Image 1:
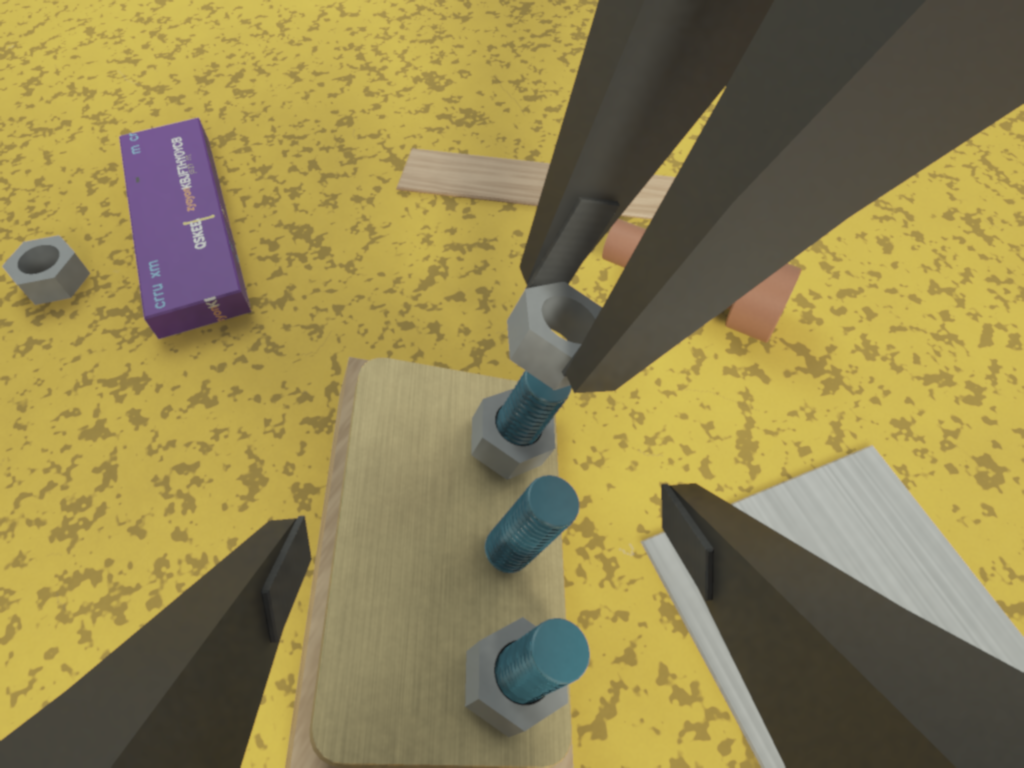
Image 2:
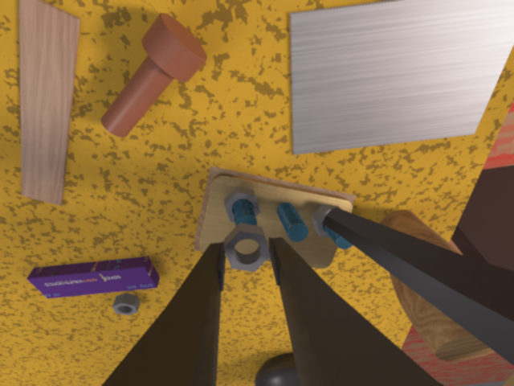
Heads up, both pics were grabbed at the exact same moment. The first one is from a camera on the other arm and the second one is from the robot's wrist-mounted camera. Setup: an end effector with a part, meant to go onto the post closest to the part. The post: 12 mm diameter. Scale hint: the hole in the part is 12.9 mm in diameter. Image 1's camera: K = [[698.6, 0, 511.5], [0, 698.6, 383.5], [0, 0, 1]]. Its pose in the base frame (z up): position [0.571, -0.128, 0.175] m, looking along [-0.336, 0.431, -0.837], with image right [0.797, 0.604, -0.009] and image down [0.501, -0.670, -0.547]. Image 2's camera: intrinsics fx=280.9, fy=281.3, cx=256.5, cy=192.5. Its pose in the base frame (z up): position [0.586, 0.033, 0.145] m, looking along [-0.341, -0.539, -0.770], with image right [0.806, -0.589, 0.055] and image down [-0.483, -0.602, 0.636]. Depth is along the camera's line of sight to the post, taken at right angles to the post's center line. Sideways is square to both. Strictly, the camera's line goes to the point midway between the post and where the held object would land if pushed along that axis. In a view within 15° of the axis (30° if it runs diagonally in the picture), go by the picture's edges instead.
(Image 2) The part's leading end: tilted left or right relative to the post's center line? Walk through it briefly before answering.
Leading end at (246, 242)
10 mm back along its center line: (247, 251)
If it were straight, that would be at (248, 253)
The difference has a component of 1.2 px left
At about 2.17 px/mm, that's 1.2 / 2.17 = 0.6 mm
Its rear end leans asin(0.6 / 10) = 3° that way, so its leading end points right
Final answer: right
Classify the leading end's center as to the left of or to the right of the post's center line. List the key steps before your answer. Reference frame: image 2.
Leading end at (246, 242), post at (246, 224)
Gap along the axis ≈ 10.8 mm
Pushed straight on, it lands at (244, 231)
Its miss has a component of 3.7 px left
Scale that way ≈ 1.9 px/mm
Offset = 3.7 / 1.9 = 1.9 mm
Final answer: left
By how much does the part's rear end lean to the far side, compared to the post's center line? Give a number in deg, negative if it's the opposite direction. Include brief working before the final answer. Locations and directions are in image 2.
Leading end at (246, 242)
10 mm back along its center line: (247, 251)
If it were straight, that would be at (248, 253)
The difference has a component of 1.9 px to the near side
At about 1.85 px/mm, that's 1.9 / 1.85 = 1.0 mm
Its rear end leans asin(1.0 / 10) = 6° that way, so its leading end points to the far side
Final answer: -6
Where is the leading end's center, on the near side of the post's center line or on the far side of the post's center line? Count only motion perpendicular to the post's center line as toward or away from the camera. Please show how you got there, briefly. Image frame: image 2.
Image 2: leading end at (246, 242), post at (246, 224)
Image 1: leading end at (549, 350), post at (548, 380)
Let g be the gap along the axis, d the offset away from image 2's camera, and s the offset to the right in image 2
s ≈ -1.9 mm
In image 2 it looks 8.3 mm out along the axis: 0.47 g + 0.88 d + 0.01 s = 8.3
In image 1 it looks 5.4 mm out along the axis: 0.64 g - 0.63 d - 0.44 s = 5.4
Solving: g = 10.8 mm, d = 3.7 mm
Final answer: far side
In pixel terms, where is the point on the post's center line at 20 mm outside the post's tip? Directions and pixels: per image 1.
(584, 329)
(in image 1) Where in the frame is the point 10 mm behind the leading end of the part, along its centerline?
(569, 319)
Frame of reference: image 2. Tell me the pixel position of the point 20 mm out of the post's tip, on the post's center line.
(251, 244)
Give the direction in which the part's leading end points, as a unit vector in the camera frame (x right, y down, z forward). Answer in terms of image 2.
[-0.07, -0.27, 0.96]
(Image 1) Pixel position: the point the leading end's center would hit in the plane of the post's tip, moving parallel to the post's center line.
(531, 376)
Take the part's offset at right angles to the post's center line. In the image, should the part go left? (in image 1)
No
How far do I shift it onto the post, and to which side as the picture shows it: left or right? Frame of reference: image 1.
3.8 mm to the right
